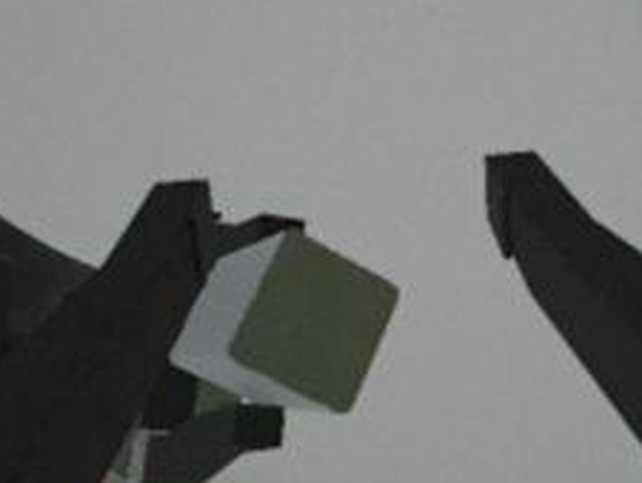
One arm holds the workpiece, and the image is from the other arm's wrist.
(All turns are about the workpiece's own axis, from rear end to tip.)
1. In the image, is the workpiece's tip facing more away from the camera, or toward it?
toward
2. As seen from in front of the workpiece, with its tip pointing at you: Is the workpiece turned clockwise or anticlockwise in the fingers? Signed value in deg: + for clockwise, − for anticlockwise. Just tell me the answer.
+20
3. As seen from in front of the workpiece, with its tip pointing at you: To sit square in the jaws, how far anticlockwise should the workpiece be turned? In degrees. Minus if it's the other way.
+20
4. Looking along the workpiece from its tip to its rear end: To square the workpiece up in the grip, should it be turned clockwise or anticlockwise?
anticlockwise
